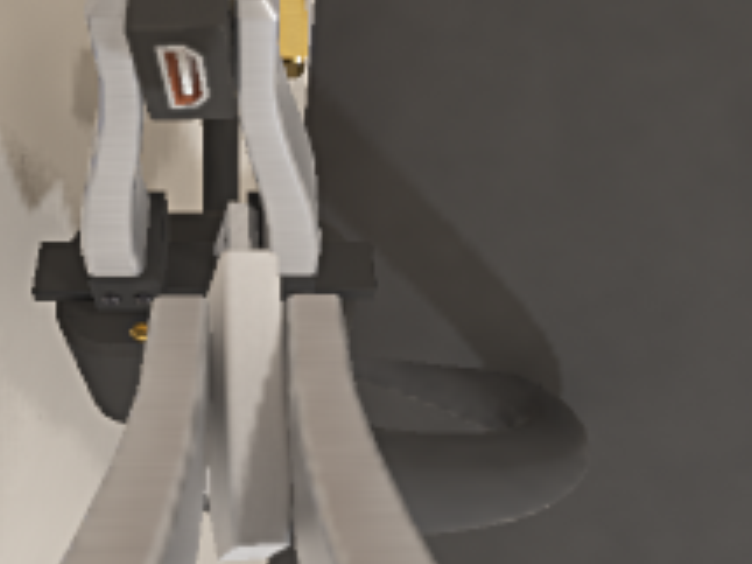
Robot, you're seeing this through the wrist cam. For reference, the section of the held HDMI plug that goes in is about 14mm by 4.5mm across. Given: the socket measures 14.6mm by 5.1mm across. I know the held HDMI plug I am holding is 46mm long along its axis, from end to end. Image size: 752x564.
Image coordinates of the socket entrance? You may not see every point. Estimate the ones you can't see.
(184, 78)
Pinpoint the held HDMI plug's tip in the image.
(236, 223)
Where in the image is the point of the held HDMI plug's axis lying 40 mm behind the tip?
(249, 503)
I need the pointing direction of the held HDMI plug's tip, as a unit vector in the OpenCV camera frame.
[-0.08, -0.85, 0.51]
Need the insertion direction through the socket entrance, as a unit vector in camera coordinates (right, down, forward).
[-0.04, -0.86, 0.51]
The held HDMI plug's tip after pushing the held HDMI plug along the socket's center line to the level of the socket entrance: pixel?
(237, 90)
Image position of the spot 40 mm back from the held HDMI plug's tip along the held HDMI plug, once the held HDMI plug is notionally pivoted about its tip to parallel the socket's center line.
(235, 504)
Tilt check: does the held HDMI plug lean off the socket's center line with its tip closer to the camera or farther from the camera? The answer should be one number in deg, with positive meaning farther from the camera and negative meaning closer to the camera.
0
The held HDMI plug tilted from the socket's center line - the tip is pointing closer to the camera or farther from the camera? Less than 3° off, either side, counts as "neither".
neither
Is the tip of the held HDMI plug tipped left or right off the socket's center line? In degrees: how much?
left, 3°
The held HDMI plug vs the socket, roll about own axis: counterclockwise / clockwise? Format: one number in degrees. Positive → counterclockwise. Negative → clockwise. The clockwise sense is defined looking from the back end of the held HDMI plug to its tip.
-13
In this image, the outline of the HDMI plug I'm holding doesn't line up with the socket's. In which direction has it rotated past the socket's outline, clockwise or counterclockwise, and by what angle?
Clockwise, 13°.
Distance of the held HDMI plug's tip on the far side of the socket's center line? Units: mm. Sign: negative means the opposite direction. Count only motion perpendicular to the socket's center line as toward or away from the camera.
2.7
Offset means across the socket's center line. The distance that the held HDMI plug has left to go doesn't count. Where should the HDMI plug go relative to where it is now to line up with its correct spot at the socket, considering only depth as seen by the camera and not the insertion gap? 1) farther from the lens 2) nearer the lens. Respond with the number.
2
